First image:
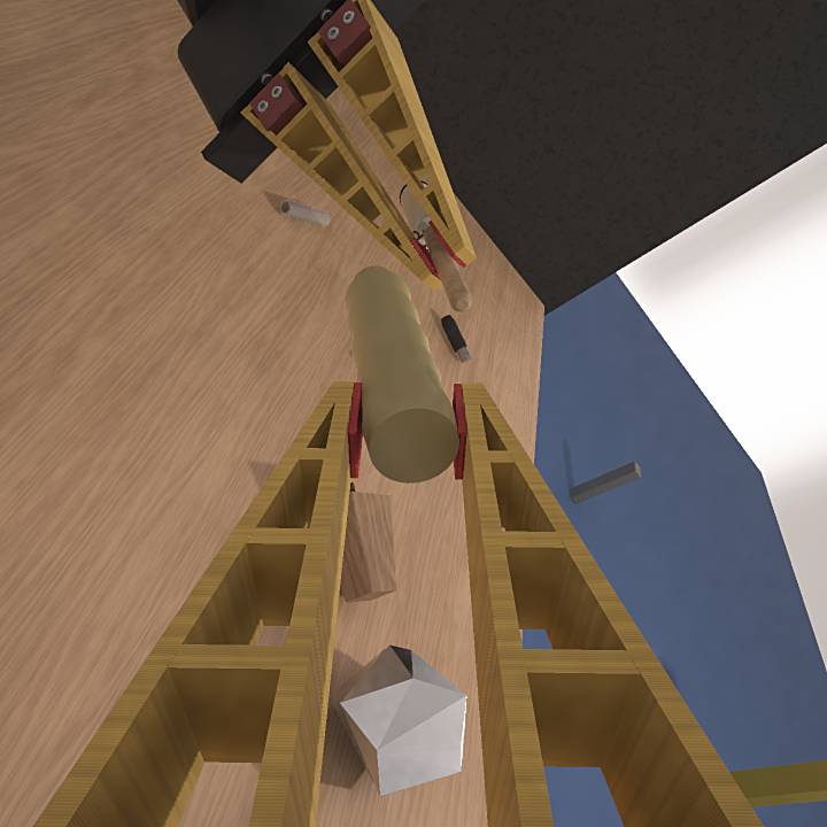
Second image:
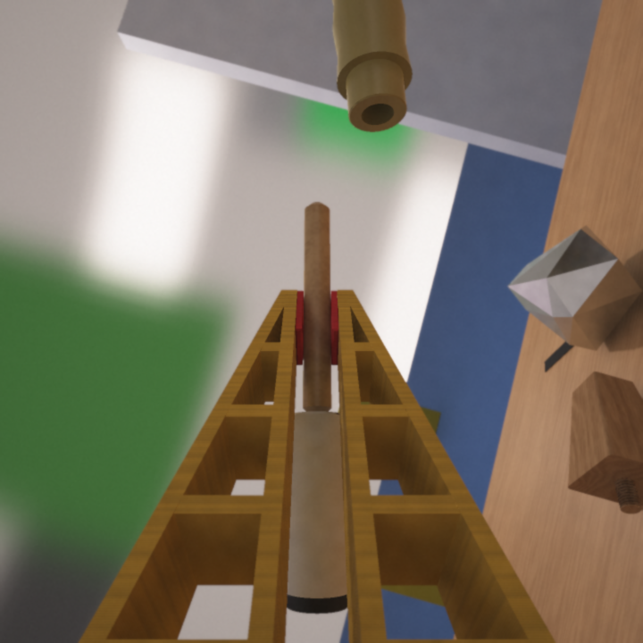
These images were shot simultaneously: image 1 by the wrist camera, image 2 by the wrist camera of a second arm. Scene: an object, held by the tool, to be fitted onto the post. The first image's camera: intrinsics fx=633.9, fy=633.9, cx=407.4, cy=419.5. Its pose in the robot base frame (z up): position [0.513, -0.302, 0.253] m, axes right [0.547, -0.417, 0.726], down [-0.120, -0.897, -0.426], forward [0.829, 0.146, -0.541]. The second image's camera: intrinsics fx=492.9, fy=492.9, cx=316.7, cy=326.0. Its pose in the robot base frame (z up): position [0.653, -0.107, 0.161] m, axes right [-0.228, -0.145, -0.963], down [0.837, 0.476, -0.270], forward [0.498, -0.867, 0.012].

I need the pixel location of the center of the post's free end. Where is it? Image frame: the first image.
[462, 304]
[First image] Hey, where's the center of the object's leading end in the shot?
[375, 288]
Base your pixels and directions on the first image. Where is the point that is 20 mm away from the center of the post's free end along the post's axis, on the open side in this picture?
[476, 336]
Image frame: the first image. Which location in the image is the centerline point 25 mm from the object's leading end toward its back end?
[383, 323]
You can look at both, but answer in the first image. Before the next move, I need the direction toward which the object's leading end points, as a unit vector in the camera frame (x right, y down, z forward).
[-0.13, -0.54, 0.83]
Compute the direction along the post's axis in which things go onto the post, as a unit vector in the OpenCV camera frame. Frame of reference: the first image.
[-0.14, -0.61, 0.78]
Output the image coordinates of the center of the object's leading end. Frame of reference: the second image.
[377, 114]
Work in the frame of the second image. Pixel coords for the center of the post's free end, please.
[317, 205]
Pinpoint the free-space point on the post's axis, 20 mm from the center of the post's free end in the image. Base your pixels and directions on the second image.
[317, 147]
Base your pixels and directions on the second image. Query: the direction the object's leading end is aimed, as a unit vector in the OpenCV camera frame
[0.06, 0.97, -0.24]
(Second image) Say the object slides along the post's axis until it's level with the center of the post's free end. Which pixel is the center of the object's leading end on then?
[378, 144]
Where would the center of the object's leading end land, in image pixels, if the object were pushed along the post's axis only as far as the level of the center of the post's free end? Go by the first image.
[372, 276]
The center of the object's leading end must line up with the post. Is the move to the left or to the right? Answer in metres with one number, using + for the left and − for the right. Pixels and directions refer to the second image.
0.0163
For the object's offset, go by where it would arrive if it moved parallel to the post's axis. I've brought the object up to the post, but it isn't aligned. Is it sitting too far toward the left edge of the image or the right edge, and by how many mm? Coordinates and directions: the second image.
The right edge, 16.3 mm
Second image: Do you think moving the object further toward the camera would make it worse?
Yes
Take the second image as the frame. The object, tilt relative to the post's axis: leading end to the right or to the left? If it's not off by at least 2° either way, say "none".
Right
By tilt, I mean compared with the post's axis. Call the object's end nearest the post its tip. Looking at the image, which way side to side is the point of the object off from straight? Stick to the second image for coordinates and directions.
Right
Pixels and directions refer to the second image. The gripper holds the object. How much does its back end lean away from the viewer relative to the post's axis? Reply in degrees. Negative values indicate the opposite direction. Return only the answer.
-4.1
